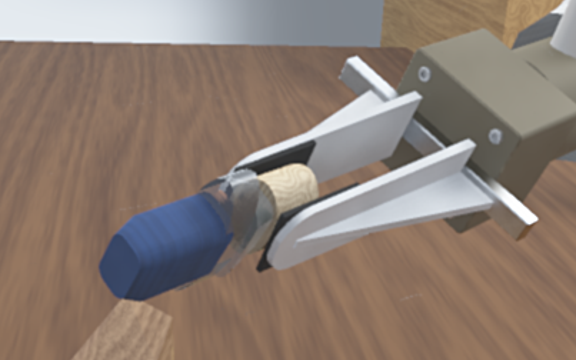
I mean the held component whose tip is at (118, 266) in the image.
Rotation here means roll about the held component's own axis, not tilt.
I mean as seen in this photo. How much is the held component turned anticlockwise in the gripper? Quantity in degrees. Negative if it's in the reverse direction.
-8
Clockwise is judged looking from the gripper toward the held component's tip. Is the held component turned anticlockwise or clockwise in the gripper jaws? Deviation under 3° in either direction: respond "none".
anticlockwise
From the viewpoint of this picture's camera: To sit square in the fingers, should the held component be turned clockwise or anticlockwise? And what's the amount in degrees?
8° anticlockwise
